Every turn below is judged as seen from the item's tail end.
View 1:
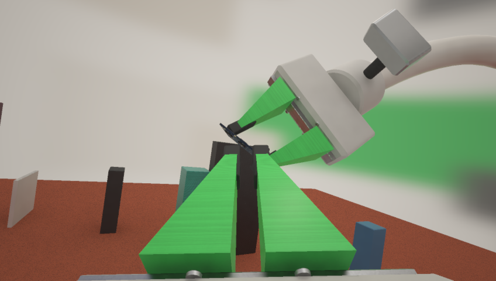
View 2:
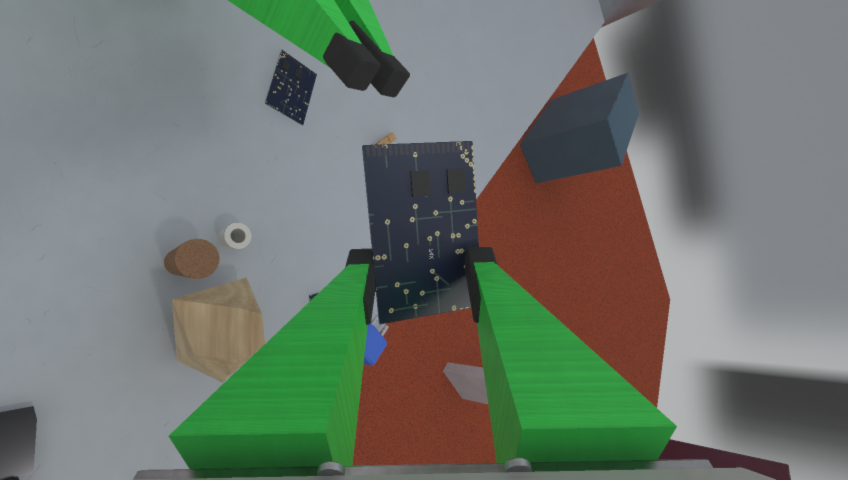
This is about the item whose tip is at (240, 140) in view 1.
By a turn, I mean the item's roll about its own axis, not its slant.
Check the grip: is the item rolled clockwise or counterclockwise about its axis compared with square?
clockwise
